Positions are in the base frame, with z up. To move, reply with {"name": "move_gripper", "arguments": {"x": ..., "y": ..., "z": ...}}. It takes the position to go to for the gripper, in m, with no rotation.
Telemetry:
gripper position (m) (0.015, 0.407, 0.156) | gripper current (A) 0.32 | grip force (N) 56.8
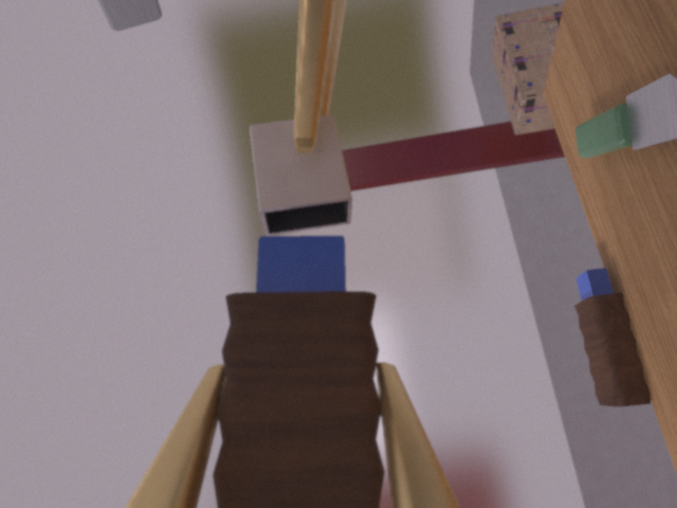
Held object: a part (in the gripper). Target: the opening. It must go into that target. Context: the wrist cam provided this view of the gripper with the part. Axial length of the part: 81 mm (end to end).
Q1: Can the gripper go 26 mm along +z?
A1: {"name": "move_gripper", "arguments": {"x": 0.015, "y": 0.407, "z": 0.182}}
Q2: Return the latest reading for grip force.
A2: 56.8 N
